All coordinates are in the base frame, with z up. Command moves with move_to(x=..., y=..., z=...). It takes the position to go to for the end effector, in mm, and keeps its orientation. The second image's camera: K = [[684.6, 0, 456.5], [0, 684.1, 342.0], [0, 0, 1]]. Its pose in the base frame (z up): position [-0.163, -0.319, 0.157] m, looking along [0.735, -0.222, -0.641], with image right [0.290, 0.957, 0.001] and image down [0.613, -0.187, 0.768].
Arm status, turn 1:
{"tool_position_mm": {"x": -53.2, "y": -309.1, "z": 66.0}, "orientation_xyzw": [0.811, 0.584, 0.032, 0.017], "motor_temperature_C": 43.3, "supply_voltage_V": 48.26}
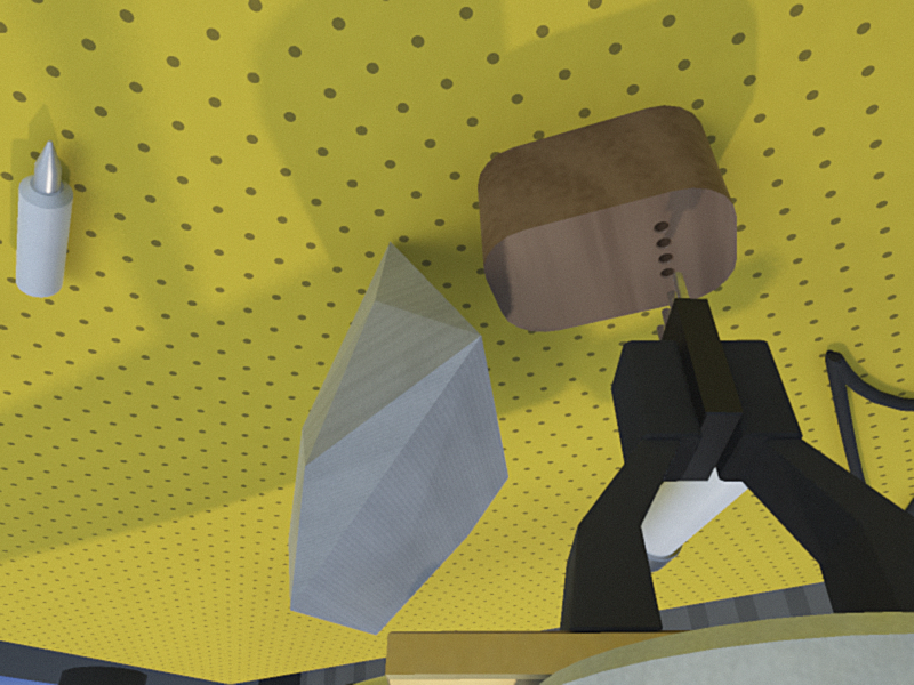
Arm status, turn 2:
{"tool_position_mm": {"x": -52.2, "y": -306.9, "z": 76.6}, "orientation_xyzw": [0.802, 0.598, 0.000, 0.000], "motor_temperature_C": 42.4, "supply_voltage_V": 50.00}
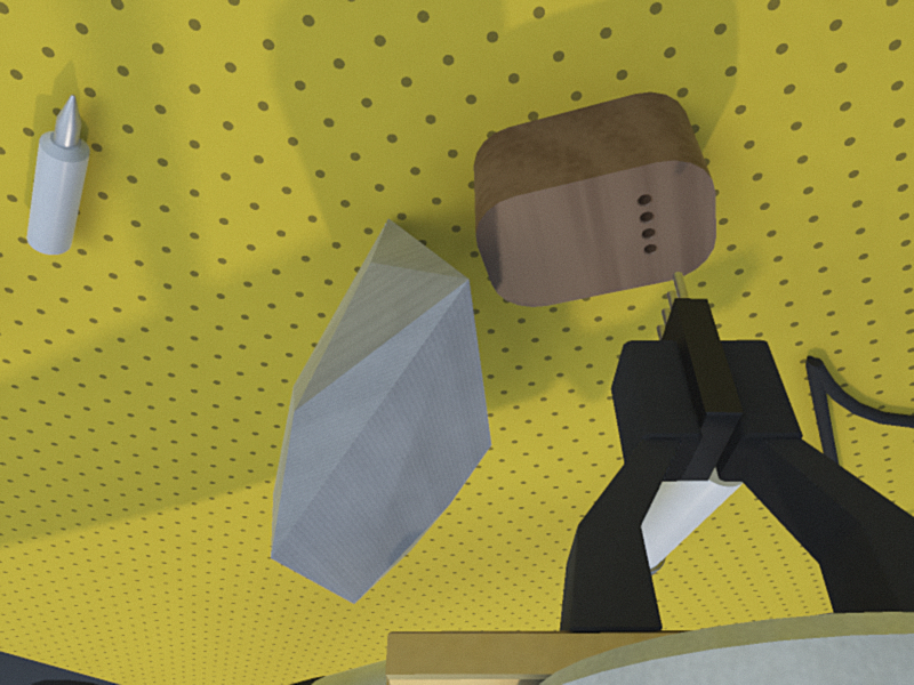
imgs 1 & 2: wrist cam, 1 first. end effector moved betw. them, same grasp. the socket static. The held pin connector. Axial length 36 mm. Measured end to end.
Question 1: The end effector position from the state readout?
{"x": -52.2, "y": -306.9, "z": 76.6}
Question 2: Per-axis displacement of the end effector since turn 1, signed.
{"x": 1.0, "y": 2.2, "z": 10.6}
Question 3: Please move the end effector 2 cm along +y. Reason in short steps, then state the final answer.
Now at {"x": -52.2, "y": -306.9, "z": 76.6}
Move by {"x": 0.0, "y": 20.0, "z": 0.0}
x: -52.2 + 0.0 = -52.2
y: -306.9 + 20.0 = -286.9
z: 76.6 + 0.0 = 76.6
So: move_to(x=-52.2, y=-286.9, z=76.6)
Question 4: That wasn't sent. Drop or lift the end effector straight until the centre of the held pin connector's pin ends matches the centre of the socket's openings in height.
move_to(x=-52.2, y=-306.9, z=52.8)
